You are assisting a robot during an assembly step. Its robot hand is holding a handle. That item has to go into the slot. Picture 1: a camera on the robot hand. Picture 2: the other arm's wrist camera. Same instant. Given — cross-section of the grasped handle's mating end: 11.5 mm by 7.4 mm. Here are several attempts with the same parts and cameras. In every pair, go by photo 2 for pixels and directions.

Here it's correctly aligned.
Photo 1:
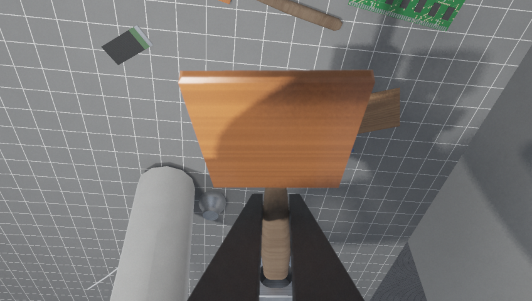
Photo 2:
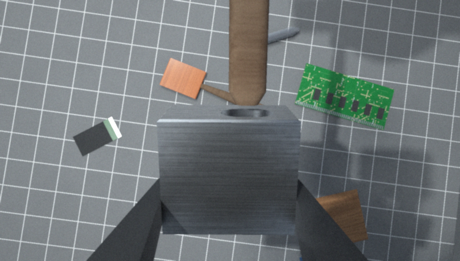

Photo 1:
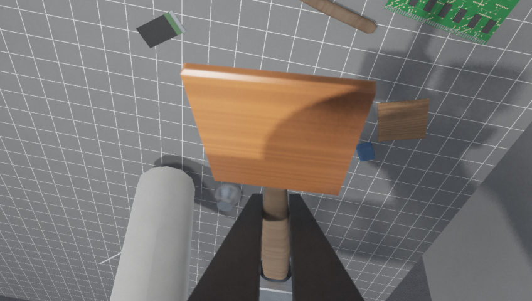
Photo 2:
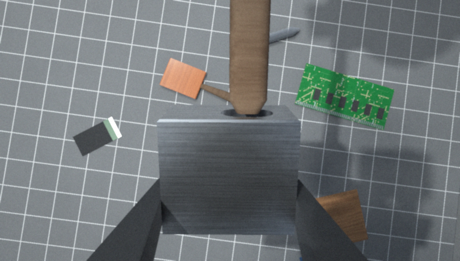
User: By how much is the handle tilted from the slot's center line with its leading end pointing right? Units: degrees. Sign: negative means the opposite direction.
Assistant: -0.2

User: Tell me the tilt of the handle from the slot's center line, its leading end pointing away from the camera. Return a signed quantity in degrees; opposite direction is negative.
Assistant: +0.2

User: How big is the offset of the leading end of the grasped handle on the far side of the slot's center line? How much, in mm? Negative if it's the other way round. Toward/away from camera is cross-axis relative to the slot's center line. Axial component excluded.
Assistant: -2.0

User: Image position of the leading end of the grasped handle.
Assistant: [247, 112]

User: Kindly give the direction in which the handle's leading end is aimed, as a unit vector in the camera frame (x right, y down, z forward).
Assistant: [-0.01, 0.97, 0.26]

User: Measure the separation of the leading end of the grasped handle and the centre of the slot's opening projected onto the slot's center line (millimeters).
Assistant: 0.4 mm
